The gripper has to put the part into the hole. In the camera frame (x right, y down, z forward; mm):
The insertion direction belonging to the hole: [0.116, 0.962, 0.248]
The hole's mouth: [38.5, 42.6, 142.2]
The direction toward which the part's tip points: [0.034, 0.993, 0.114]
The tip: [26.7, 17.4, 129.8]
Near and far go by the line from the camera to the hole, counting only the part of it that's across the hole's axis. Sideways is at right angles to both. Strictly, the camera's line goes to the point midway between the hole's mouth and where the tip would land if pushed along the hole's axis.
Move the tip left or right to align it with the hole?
right

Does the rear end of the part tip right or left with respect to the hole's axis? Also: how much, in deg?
3° right

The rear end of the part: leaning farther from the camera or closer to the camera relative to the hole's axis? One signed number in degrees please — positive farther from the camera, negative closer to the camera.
+9

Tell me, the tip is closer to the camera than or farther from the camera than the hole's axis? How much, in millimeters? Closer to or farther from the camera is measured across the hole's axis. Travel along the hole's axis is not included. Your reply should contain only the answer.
7.3 mm closer
